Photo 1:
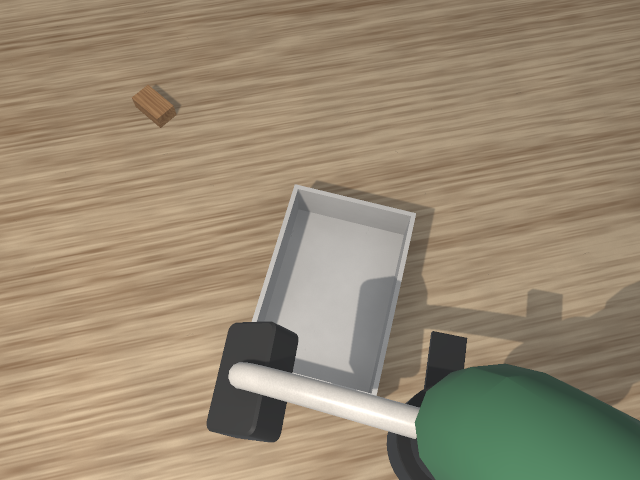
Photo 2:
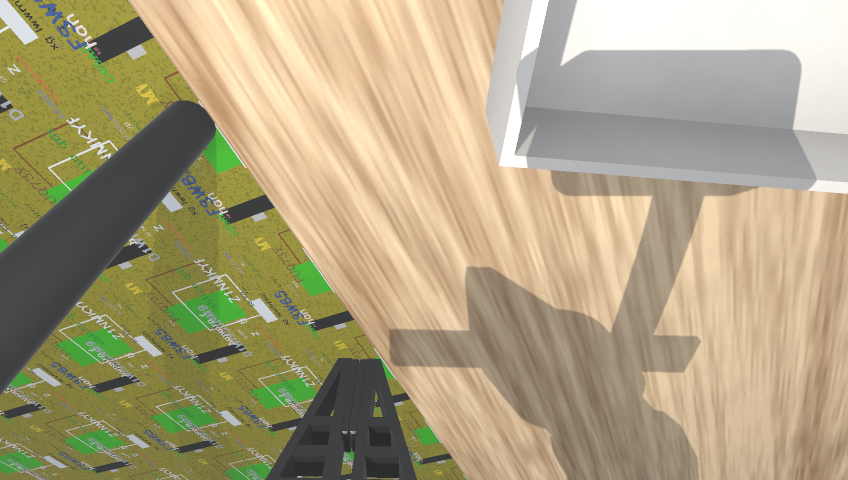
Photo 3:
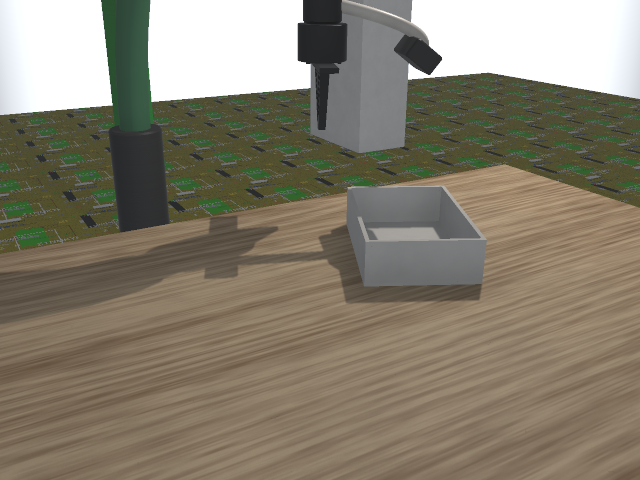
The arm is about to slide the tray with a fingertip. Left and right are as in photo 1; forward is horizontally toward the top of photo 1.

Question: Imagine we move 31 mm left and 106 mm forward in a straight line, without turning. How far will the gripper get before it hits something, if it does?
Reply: All the way
